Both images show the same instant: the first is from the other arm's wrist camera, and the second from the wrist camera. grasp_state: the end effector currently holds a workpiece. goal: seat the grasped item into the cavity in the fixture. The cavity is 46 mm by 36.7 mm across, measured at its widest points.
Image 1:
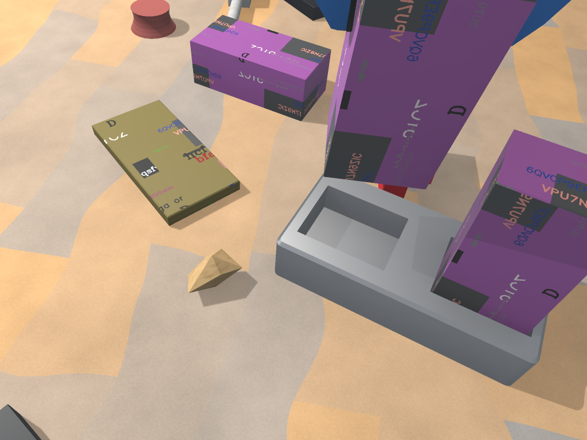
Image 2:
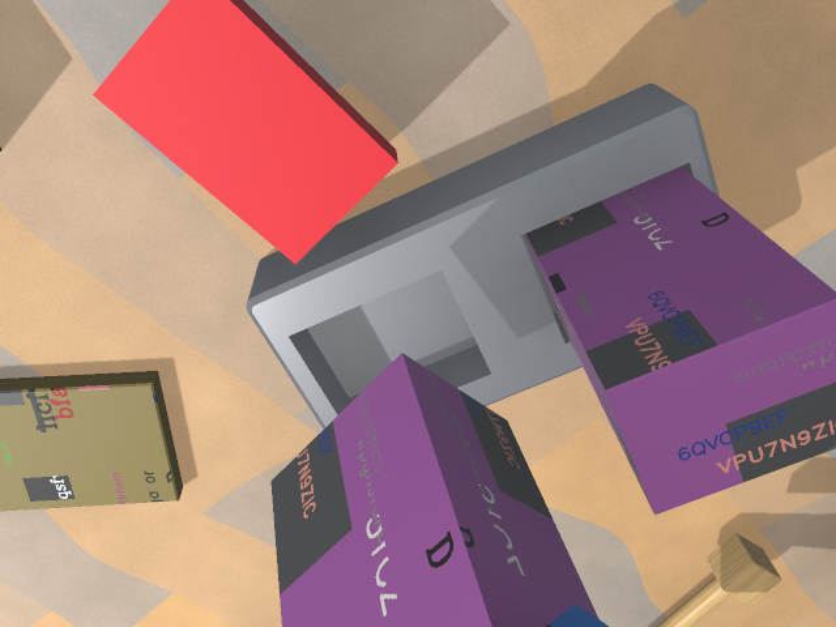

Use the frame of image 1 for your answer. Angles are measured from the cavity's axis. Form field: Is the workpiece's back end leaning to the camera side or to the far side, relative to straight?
The back end leans 9.8° to the camera side.

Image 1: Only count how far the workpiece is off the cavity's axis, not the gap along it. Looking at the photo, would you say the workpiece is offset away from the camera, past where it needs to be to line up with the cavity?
Yes

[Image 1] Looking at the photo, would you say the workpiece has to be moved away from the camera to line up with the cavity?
No

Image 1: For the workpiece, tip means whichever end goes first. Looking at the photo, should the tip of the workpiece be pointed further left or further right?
It should be pointed further right.

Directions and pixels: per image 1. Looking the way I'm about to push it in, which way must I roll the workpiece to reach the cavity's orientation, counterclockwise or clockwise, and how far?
Clockwise, 22.7°.

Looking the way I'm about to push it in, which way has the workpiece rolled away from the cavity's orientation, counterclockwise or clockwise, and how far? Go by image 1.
Counterclockwise, 22.7°.
